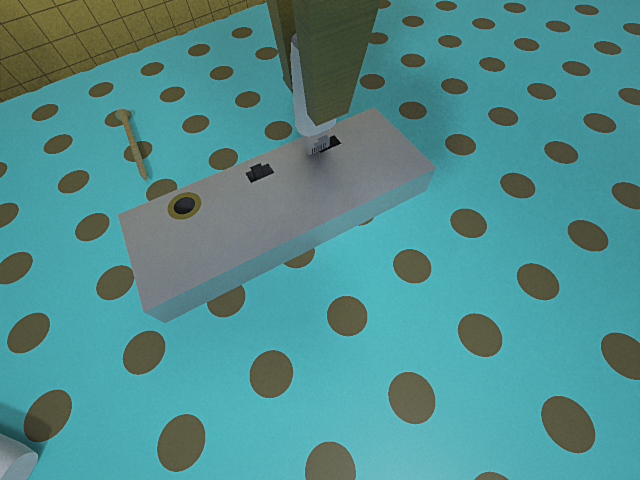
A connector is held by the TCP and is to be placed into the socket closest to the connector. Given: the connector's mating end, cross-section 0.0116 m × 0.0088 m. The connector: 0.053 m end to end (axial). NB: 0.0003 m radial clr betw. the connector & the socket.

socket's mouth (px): (327, 143)
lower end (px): (315, 146)
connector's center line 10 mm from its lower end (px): (315, 131)
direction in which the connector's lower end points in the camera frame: [-0.01, 0.40, 0.91]
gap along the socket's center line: 0.19 cm
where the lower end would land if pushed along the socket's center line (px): (315, 149)
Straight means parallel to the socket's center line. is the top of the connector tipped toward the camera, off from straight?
yes
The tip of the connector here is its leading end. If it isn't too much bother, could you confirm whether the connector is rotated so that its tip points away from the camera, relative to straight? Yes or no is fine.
Yes
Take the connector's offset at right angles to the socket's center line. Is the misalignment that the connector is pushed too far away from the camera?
No
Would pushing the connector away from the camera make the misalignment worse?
No
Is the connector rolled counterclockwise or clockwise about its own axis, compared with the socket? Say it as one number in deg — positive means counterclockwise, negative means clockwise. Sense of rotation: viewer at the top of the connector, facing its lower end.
0
